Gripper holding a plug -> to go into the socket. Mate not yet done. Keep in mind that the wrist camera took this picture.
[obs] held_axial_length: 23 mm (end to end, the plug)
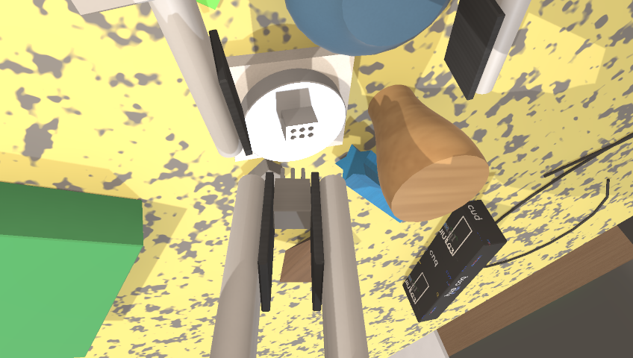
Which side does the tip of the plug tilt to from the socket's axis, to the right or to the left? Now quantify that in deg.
11° right

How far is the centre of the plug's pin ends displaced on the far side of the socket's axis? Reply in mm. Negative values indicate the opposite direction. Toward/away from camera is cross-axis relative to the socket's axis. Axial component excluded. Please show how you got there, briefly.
Tip at x=292, y=173, socket at x=302, y=133
Gap along the axis ≈ 22.9 mm
Pushed straight in, it lands at x=278, y=128
Its miss has a component of 11.8 px nearer to the camera
Scale that way ≈ 1.83 px/mm
Offset = 11.8 / 1.83 = 6.4 mm
Final answer: -6.4

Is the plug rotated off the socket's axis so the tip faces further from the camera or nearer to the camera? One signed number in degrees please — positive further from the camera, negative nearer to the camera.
15
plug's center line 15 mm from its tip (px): x=292, y=202
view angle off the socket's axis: 46°
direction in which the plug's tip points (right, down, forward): [-0.03, -0.63, 0.78]
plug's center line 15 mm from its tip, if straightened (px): x=303, y=207
